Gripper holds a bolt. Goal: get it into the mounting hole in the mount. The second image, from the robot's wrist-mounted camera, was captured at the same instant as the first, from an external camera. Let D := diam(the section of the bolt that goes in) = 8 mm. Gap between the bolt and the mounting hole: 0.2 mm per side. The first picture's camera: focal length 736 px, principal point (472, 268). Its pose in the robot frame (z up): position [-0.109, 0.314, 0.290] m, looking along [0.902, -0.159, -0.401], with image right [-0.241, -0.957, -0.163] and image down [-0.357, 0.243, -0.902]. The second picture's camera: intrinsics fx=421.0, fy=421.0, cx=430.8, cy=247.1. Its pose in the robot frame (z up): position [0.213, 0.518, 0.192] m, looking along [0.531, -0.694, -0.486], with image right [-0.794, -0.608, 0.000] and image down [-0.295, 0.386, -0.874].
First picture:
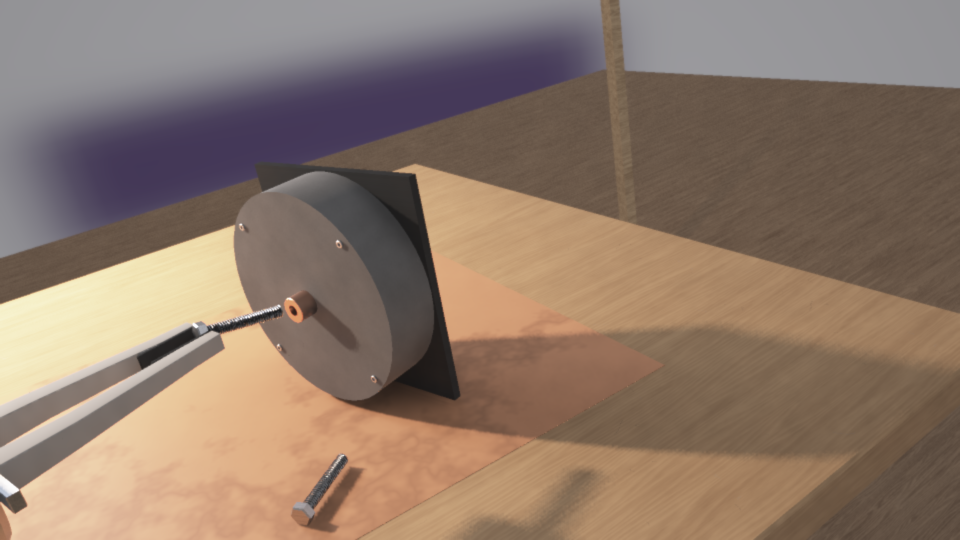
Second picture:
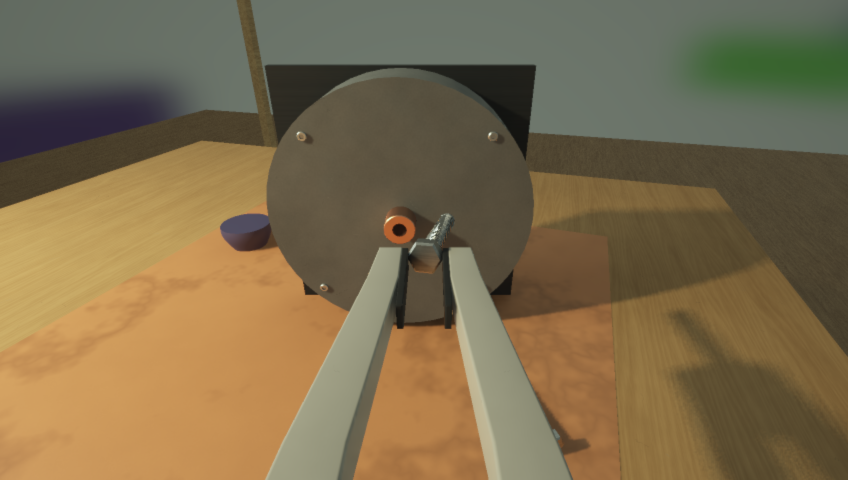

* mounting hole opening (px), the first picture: (293, 310)
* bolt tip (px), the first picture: (280, 310)
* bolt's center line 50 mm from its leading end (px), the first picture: (200, 333)
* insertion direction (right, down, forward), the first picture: [0.61, -0.41, 0.68]
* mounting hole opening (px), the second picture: (399, 230)
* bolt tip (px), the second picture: (447, 220)
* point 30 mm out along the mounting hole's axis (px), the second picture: (395, 256)
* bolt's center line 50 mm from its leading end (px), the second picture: (425, 256)
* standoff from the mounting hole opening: 25 mm
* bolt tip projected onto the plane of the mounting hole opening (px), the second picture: (445, 201)
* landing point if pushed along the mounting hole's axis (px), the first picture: (311, 293)
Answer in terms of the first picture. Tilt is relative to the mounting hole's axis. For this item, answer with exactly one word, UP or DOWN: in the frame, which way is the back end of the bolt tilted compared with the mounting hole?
UP
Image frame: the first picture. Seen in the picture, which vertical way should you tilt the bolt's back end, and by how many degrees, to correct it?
Down, 13°
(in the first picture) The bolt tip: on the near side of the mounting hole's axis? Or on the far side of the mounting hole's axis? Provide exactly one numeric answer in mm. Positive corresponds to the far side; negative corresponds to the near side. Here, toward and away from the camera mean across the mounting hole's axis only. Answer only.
-32
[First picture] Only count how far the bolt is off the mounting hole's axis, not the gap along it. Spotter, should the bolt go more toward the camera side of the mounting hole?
No
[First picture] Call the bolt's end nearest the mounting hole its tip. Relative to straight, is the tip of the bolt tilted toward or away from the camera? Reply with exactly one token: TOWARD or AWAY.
TOWARD
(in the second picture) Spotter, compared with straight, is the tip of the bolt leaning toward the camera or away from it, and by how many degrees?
Away from the camera, 8°
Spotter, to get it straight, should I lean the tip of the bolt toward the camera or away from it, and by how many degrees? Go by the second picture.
Toward the camera, 8°
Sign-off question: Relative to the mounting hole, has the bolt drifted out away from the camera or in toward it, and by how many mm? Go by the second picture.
In toward the camera, 19 mm
